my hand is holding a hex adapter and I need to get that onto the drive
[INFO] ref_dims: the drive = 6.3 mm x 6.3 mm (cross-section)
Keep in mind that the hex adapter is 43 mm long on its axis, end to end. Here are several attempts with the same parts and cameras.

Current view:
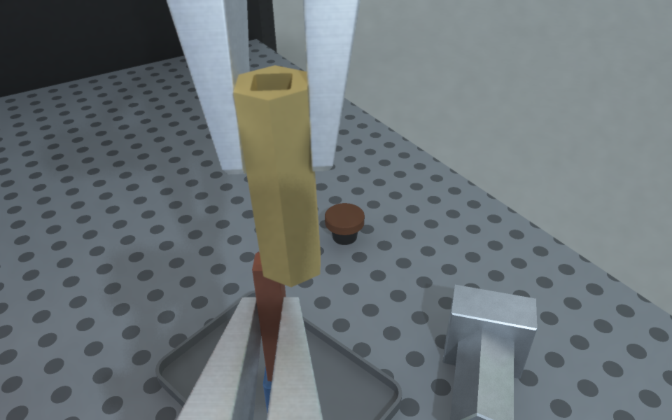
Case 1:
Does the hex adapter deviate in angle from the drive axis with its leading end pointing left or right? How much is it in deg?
right, 2°
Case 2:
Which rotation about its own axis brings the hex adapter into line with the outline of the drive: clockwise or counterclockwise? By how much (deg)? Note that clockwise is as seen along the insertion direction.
clockwise, 1°
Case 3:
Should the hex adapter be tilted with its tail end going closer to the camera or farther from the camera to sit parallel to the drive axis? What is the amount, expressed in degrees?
farther, 3°
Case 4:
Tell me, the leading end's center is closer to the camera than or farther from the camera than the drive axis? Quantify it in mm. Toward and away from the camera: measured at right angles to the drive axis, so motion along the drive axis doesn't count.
closer, 7.2 mm
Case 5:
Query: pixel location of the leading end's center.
(292, 265)
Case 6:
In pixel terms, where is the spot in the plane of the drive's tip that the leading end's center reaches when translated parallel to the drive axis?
(293, 276)
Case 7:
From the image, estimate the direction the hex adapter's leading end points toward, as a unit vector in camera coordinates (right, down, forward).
[0.03, 0.79, 0.61]

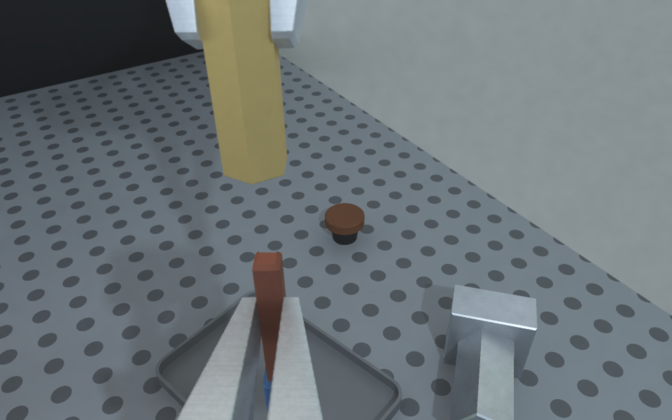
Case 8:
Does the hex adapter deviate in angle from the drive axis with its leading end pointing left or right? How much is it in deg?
0°
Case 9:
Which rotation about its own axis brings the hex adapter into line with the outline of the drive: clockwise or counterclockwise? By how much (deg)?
0°
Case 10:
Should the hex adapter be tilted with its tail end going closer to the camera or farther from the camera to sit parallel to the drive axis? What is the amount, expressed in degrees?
0°
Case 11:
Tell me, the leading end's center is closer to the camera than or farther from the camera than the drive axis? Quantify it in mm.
0.0 mm
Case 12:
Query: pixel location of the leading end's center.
(256, 167)
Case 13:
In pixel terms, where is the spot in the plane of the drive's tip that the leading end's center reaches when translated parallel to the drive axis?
(266, 258)
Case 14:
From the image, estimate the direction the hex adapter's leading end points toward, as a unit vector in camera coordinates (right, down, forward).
[0.01, 0.82, 0.57]

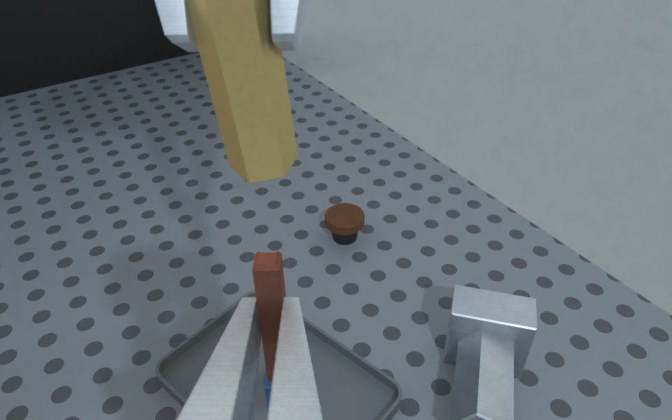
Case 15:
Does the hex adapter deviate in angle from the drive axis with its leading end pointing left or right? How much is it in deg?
right, 5°
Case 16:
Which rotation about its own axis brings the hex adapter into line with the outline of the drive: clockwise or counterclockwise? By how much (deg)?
counterclockwise, 19°
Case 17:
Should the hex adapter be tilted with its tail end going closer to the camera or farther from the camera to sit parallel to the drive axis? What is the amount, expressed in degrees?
farther, 7°
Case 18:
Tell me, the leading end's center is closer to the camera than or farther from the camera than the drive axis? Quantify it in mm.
closer, 0.4 mm
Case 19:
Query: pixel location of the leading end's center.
(264, 163)
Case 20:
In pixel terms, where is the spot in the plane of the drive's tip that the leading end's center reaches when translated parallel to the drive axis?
(274, 258)
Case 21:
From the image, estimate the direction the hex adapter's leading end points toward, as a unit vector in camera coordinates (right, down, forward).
[0.07, 0.73, 0.68]

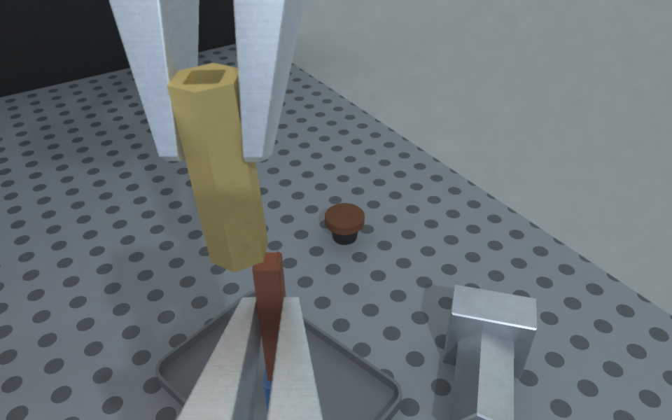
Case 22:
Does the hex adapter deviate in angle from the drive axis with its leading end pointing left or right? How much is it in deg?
right, 2°
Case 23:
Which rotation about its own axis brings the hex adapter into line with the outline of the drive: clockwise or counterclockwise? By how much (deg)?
counterclockwise, 2°
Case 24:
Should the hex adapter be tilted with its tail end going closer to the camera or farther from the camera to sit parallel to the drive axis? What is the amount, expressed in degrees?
farther, 1°
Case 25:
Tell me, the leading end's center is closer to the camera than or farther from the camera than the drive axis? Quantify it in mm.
farther, 1.9 mm
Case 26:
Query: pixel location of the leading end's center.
(240, 252)
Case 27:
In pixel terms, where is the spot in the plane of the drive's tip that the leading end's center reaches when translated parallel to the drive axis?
(240, 256)
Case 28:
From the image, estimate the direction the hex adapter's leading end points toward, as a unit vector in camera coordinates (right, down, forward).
[0.04, 0.81, 0.59]
